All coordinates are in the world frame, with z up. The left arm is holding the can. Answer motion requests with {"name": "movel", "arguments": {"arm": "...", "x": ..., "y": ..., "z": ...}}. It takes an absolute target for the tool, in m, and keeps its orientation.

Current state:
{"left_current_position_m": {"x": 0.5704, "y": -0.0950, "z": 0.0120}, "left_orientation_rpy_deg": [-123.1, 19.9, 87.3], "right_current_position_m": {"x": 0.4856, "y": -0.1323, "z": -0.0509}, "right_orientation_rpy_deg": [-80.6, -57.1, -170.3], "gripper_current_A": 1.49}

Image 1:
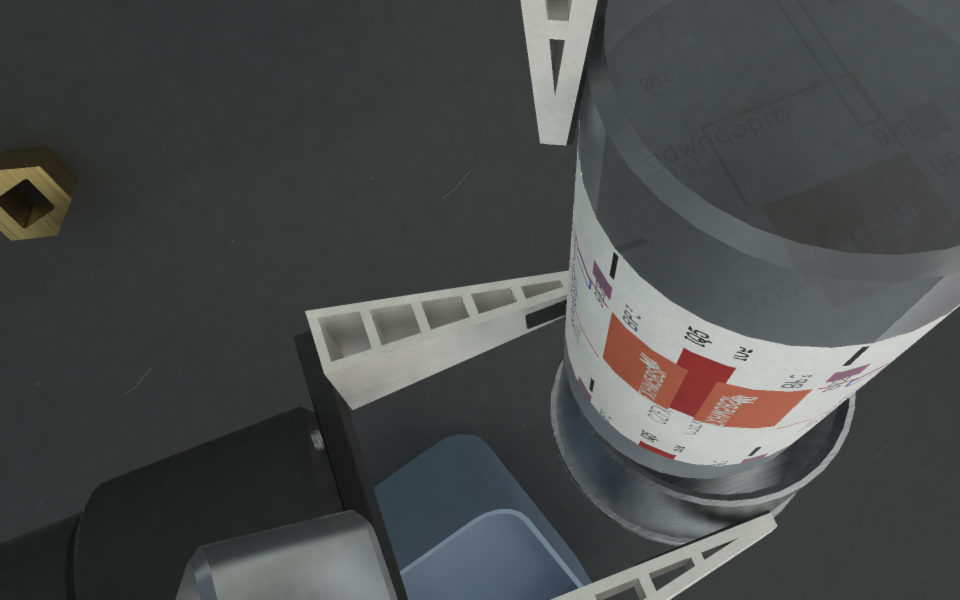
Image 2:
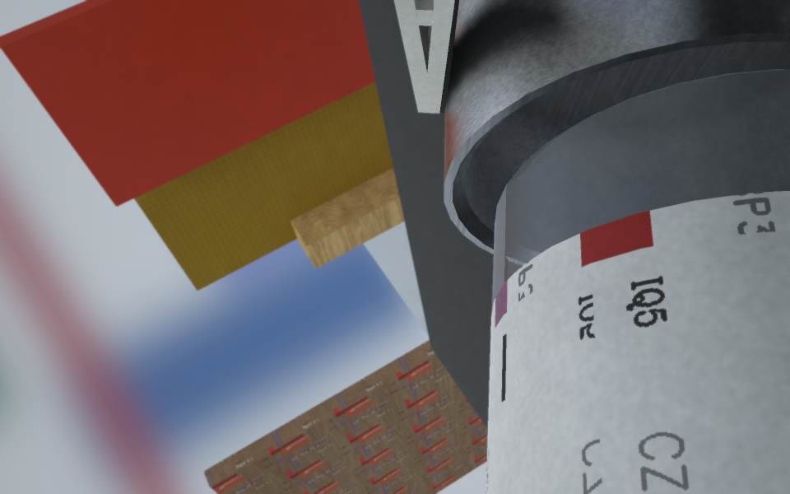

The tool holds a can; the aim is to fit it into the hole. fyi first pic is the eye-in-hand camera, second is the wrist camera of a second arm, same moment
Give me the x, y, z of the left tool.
{"x": 0.5704, "y": -0.0950, "z": 0.0120}
